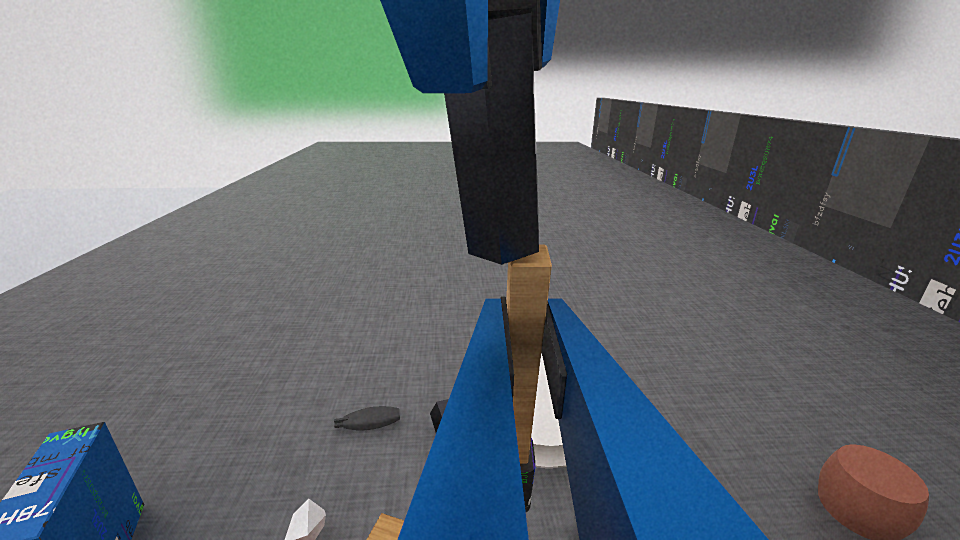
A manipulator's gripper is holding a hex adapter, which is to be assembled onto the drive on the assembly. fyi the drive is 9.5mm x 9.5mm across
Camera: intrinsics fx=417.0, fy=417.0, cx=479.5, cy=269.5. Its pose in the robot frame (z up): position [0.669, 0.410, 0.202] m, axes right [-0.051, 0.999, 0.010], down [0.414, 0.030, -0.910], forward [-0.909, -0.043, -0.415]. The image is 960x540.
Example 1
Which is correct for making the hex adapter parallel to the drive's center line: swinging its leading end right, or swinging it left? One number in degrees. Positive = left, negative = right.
6
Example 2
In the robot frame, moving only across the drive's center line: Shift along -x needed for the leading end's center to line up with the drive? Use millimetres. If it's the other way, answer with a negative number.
-2.7
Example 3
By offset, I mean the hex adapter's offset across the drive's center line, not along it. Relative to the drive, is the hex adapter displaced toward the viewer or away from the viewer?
Away from the viewer
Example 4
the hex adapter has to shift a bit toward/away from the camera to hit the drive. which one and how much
toward, 2.5 mm
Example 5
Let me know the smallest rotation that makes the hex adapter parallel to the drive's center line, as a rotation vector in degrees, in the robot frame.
[-6, -1, 1]
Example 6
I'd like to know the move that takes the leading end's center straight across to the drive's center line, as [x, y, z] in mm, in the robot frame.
[2.7, 6.0, -0.5]
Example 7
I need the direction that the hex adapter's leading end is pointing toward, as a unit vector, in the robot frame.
[-0.20, 0.11, -0.97]
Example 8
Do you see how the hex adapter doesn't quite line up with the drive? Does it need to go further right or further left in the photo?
It needs to go further right.
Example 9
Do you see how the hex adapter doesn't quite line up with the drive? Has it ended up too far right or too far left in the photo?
It's ended up too far left.
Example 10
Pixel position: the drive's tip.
[529, 253]
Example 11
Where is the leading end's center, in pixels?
[504, 243]
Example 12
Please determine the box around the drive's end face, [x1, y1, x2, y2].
[511, 244, 549, 263]
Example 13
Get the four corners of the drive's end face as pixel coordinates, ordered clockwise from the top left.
[511, 244], [545, 244], [549, 263], [513, 263]
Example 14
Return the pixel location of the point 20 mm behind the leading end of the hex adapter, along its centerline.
[497, 164]
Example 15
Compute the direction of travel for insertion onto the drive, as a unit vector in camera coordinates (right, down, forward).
[0.00, 0.82, 0.57]
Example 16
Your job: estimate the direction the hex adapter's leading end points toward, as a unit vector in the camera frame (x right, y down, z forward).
[0.11, 0.81, 0.58]
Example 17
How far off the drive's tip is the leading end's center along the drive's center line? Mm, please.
1.1 mm
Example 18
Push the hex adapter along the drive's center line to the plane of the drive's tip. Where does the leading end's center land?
[504, 246]
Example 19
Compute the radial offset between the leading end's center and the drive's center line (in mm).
6.7
